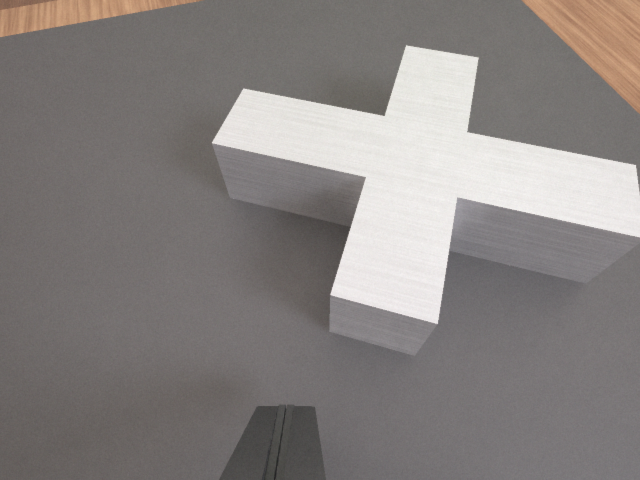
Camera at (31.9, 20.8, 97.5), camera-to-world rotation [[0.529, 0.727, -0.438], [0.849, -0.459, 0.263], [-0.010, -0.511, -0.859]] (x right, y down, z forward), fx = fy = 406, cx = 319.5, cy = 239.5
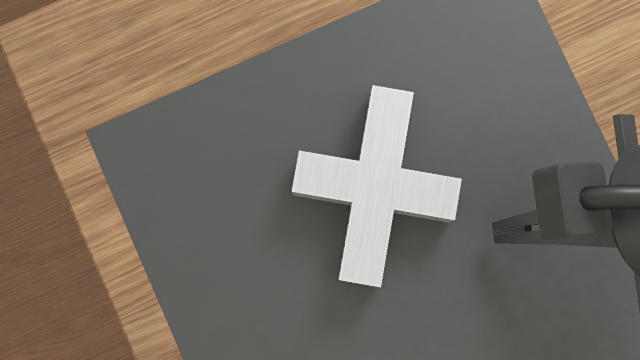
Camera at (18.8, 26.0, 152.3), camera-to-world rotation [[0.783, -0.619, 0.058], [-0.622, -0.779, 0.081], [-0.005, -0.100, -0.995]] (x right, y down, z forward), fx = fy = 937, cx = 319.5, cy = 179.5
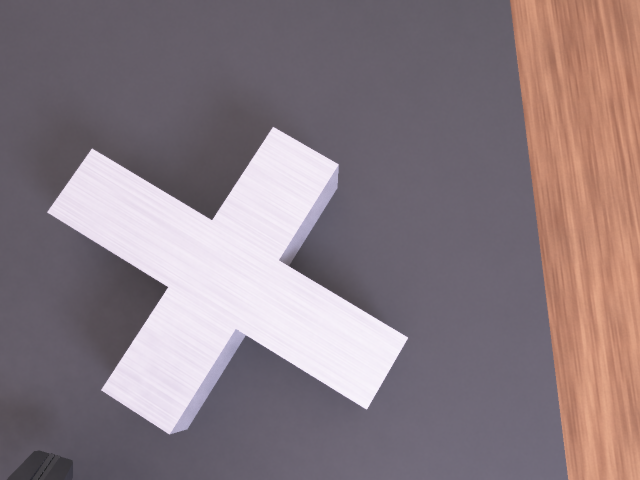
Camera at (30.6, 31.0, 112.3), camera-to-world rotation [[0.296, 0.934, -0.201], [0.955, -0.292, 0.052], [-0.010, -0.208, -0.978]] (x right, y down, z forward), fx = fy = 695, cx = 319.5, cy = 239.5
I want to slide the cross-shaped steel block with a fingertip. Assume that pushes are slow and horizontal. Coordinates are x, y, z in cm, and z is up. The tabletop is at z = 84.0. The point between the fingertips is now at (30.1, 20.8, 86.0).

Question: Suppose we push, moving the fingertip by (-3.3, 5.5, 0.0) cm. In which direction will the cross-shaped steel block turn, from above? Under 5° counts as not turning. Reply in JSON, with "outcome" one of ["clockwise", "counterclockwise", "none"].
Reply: {"outcome": "none"}

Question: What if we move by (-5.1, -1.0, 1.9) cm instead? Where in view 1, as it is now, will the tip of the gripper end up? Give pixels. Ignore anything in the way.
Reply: (154, 255)

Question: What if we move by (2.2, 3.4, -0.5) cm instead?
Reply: (437, 420)
